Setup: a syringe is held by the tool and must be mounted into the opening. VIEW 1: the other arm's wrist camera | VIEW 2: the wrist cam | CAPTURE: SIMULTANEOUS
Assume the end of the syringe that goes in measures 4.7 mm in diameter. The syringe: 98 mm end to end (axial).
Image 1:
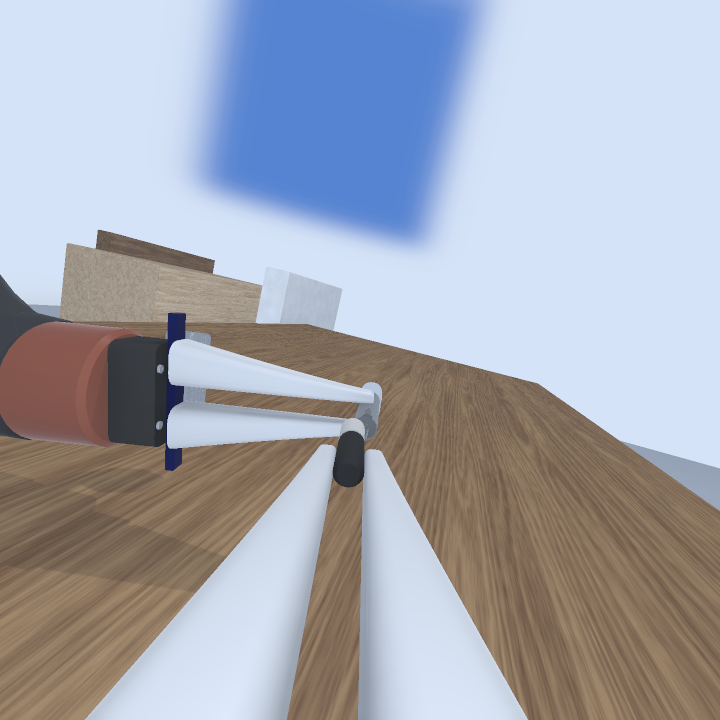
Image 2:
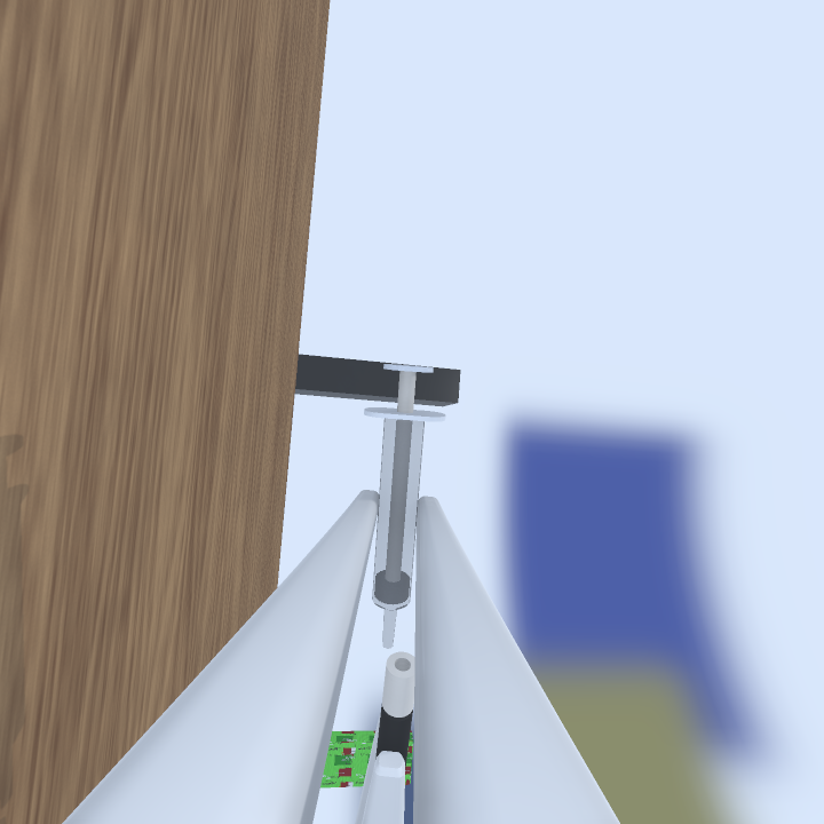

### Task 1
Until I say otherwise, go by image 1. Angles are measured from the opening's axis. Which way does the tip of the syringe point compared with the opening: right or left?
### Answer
Left
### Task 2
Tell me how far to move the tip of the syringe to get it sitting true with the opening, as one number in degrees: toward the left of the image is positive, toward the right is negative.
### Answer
-4°
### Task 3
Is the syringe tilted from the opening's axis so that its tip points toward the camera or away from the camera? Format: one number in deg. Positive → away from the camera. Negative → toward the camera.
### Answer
-2
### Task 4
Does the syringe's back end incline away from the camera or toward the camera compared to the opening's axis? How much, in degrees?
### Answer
Away, 2°
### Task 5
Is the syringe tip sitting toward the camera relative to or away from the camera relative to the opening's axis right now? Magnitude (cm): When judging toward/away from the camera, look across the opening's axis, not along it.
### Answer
Away, 0.6 cm
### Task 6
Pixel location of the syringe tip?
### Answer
[362, 439]
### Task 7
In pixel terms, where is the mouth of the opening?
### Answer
[352, 429]
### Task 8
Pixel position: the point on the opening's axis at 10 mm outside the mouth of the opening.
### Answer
[353, 422]
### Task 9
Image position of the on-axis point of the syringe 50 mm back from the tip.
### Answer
[368, 412]
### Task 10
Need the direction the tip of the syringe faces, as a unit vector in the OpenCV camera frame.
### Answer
[-0.08, 0.11, -0.99]
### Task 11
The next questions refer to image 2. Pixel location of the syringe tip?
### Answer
[387, 645]
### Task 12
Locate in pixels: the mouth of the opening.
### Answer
[402, 664]
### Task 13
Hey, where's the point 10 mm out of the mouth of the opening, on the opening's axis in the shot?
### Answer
[405, 639]
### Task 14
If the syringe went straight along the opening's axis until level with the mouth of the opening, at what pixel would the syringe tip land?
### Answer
[387, 651]
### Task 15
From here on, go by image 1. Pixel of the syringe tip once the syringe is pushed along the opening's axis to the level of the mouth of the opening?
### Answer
[362, 442]
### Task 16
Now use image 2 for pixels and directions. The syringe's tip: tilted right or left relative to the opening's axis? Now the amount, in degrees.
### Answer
Right, 2°
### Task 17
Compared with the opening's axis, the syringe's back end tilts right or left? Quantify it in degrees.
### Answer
Left, 2°
